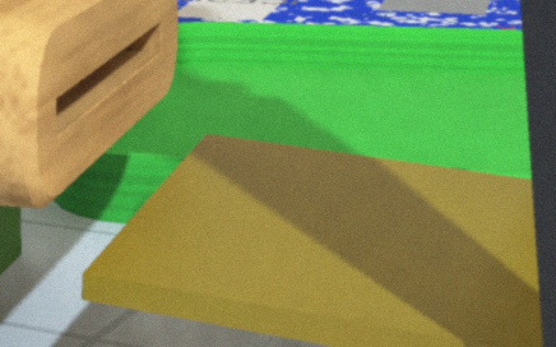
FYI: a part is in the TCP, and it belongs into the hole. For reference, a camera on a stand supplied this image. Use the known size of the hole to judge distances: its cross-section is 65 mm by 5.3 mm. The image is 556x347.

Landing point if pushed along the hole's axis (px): (109, 204)
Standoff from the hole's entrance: 7 mm
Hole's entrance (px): (115, 72)
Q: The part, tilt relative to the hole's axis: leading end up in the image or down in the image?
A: Up
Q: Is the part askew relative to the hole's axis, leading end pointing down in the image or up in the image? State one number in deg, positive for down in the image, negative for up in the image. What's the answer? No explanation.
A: -4.3
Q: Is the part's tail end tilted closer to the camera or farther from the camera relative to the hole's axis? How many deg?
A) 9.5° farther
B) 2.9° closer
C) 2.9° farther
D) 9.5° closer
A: B
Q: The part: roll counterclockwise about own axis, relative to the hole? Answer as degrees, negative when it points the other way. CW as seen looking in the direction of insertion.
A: 4.8
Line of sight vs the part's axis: 74.4°
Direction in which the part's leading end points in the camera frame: [-0.92, -0.10, 0.37]
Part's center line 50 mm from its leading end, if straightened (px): (481, 233)
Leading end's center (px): (150, 207)
